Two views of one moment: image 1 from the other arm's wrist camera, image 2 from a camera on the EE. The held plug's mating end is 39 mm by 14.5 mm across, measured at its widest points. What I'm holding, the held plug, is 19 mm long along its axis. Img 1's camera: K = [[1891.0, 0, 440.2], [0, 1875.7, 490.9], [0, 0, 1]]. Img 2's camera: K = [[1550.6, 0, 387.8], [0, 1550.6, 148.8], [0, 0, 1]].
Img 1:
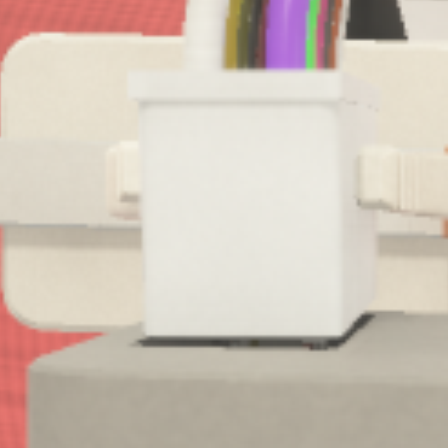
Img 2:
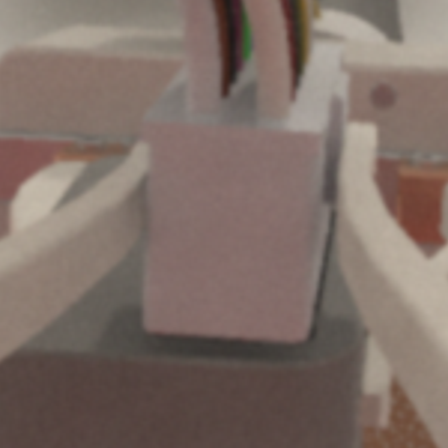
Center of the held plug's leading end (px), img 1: (274, 316)
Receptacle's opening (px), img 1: (266, 327)
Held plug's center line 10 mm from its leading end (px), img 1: (272, 194)
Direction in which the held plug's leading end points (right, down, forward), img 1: [0.00, 0.98, 0.18]
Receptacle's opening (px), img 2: (252, 263)
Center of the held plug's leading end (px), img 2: (247, 267)
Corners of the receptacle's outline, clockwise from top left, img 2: (204, 200), (336, 207), (313, 343), (145, 334)
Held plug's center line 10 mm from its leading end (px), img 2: (252, 169)
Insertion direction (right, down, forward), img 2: [-0.05, 0.96, 0.27]
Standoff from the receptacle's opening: 1 mm
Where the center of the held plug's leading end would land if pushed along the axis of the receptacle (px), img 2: (247, 274)
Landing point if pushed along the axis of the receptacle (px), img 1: (274, 325)
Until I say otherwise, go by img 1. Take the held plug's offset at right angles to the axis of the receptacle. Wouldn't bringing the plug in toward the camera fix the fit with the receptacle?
Yes
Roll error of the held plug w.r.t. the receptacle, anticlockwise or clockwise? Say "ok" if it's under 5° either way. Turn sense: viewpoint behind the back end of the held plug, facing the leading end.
ok
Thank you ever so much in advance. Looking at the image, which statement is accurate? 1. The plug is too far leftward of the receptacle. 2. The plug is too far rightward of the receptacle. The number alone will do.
2
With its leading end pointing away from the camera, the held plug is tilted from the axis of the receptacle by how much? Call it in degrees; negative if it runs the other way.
1
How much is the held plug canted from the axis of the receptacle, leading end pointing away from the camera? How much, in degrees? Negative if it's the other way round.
1
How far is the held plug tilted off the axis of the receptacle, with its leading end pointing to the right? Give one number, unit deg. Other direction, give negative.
1
